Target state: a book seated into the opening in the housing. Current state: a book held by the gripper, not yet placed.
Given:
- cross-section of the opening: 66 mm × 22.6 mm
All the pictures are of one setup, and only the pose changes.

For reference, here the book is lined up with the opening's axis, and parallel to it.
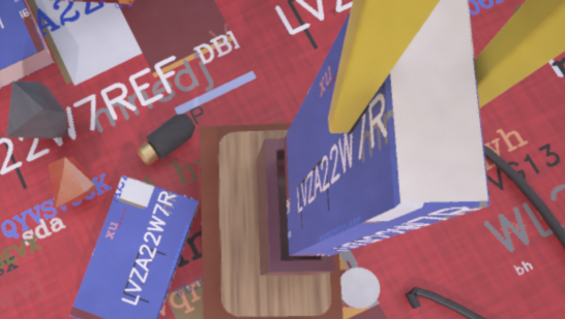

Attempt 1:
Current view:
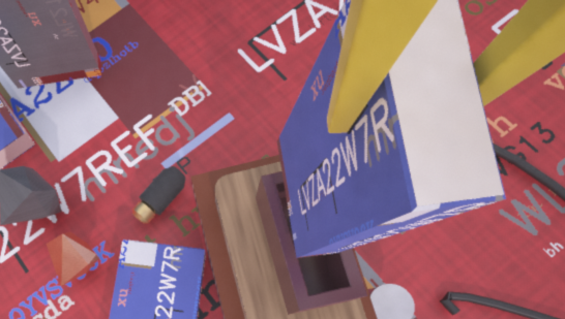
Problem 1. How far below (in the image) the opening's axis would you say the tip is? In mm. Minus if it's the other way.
-18
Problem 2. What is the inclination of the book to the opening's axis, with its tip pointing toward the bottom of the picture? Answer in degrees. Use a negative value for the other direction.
-6
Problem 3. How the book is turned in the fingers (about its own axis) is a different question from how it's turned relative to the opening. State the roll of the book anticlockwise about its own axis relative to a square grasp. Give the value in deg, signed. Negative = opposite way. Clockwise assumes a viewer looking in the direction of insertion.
7
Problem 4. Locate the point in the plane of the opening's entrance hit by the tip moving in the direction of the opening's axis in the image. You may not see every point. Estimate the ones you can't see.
[302, 202]
